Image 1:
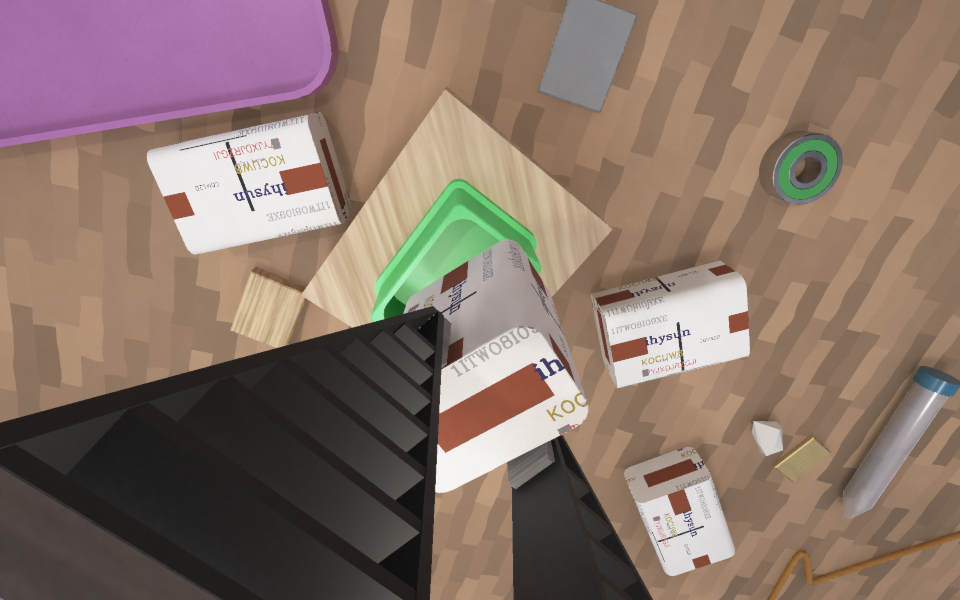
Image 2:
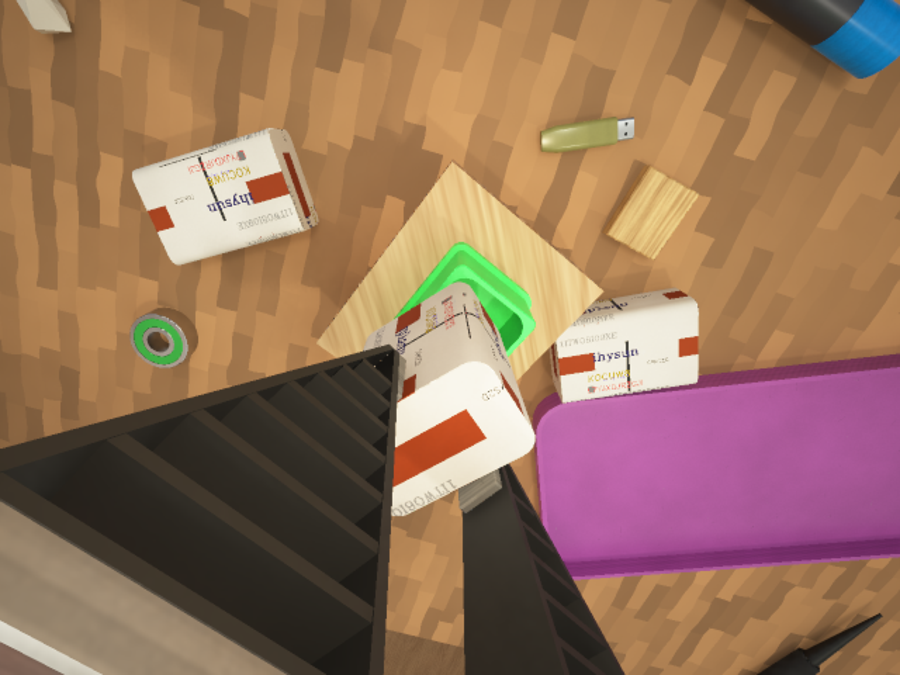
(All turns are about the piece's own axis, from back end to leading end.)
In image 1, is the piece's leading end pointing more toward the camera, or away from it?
away
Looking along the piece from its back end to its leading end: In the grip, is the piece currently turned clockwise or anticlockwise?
clockwise
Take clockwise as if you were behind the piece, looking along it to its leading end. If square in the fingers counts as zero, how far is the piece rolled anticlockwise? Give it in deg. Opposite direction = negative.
-11
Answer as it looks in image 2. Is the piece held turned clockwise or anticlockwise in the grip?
clockwise
